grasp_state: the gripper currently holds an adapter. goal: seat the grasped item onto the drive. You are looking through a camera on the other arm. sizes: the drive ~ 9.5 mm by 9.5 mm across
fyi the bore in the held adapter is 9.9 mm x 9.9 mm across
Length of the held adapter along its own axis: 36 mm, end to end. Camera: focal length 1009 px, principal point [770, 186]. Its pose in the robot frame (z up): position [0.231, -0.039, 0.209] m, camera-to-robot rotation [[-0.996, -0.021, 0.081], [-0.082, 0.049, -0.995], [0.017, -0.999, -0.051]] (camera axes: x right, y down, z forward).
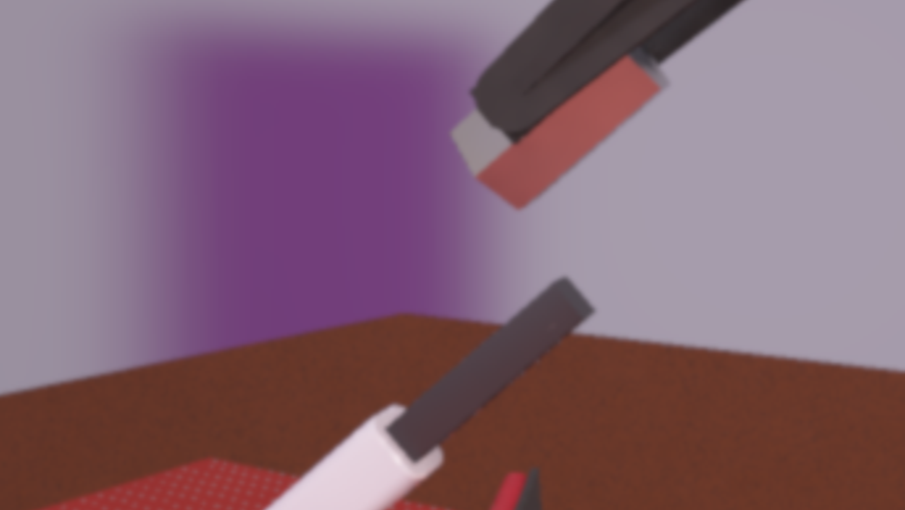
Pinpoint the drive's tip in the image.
[575, 296]

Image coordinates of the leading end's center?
[493, 168]

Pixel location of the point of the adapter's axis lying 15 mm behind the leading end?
[550, 118]

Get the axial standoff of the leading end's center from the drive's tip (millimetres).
6

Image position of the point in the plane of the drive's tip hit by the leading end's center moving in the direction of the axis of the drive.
[471, 187]

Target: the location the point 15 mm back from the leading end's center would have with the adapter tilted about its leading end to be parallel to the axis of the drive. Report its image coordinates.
[551, 117]

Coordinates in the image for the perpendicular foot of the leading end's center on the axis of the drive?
[596, 278]

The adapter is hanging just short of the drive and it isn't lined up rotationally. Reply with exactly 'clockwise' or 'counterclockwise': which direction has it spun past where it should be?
clockwise

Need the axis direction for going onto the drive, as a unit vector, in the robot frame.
[0.75, 0.00, -0.66]

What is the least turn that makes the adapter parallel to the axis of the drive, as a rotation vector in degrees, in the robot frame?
[2, 1, 3]

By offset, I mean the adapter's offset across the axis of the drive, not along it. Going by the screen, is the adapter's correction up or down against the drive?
The correction is down on the screen.

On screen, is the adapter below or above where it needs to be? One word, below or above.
above

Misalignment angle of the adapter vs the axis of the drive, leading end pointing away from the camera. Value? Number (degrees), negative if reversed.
4

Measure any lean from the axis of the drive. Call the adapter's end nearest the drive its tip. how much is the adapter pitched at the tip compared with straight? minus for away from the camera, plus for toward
-4°

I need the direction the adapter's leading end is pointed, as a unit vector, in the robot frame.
[0.76, -0.06, -0.65]
